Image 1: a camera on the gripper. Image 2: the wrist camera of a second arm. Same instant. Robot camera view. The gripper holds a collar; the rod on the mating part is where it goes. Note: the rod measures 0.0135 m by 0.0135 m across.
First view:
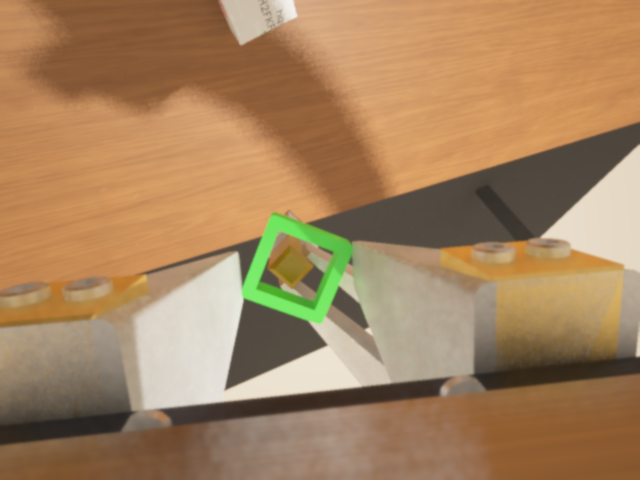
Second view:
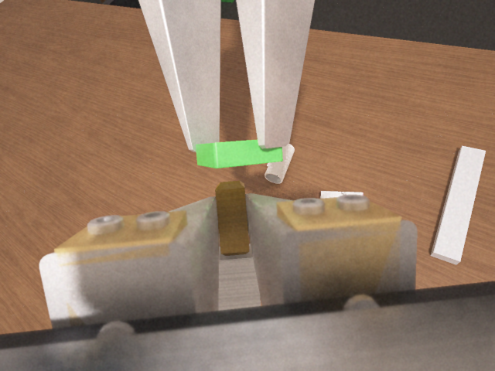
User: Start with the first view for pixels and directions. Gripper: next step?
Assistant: Turn the collar 21 degrees clockwise, as seen from its back end. Shift the collar 4.1 mm down in the image. Then guide it straight on.
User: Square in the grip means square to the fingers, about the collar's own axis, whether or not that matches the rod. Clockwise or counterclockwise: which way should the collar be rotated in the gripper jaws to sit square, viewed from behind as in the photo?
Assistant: Counterclockwise
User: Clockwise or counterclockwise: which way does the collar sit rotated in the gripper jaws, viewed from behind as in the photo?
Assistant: Clockwise
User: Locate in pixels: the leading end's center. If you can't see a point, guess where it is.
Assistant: (296, 264)
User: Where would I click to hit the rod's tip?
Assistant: (290, 268)
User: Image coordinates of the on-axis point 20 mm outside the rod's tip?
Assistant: (291, 283)
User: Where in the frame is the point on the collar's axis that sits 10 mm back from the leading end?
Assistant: (297, 271)
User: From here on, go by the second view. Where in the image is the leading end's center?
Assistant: (237, 163)
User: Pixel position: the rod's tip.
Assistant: (229, 182)
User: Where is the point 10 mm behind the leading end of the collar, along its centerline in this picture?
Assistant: (236, 142)
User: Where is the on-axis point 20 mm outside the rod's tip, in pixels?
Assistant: (226, 140)
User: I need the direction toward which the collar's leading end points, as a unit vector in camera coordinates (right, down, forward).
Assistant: [0.07, 0.99, 0.14]
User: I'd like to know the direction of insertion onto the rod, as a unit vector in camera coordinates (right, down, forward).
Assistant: [0.07, 0.99, 0.14]
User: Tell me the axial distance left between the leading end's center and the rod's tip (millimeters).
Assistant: 8.7 mm
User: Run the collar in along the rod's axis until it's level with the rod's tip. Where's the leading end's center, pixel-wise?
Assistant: (239, 181)
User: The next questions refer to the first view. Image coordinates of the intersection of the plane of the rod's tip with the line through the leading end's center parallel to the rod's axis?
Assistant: (296, 258)
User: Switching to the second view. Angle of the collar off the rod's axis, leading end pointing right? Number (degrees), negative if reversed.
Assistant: 0
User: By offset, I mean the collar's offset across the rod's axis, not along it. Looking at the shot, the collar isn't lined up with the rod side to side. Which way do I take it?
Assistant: Left
